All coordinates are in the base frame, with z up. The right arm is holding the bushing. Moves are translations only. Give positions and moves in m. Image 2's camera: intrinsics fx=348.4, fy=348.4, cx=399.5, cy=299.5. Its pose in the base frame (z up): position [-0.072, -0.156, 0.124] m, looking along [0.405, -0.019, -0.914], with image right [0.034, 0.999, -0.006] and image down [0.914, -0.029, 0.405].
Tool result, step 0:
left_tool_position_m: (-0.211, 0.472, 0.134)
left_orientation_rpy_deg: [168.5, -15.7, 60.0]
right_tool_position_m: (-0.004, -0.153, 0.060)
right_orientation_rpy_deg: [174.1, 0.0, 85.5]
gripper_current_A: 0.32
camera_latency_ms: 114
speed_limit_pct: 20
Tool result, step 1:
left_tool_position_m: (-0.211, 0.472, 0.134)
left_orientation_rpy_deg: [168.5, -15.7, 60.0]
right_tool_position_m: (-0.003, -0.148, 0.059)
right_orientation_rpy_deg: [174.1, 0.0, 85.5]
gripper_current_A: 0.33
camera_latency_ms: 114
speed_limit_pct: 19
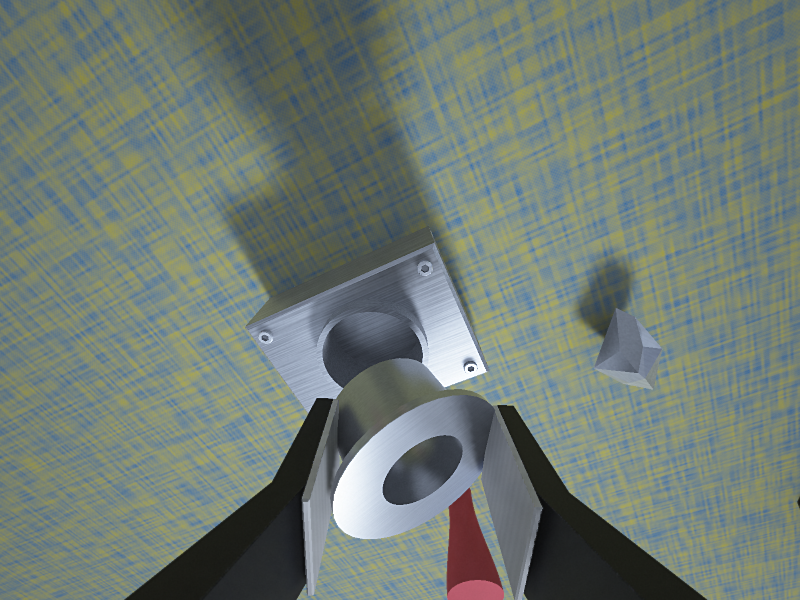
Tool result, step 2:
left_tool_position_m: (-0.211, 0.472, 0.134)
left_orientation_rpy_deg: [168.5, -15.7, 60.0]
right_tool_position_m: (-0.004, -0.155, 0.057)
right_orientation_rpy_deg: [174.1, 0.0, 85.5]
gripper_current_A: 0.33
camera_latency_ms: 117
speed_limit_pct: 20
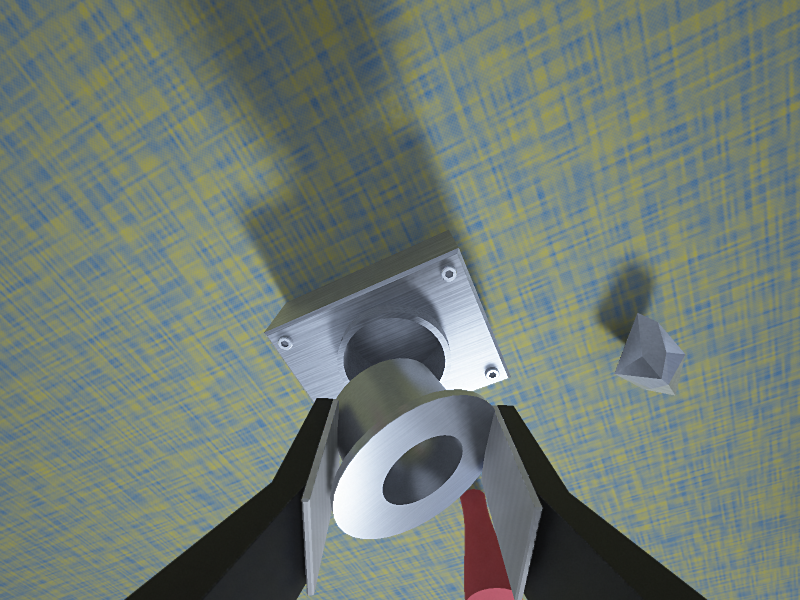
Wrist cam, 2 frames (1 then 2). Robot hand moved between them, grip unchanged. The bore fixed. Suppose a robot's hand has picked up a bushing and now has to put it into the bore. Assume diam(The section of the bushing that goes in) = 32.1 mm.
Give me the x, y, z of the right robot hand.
(-0.004, -0.155, 0.057)
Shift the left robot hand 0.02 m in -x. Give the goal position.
(-0.231, 0.472, 0.134)
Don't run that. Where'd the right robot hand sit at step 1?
(-0.003, -0.148, 0.059)
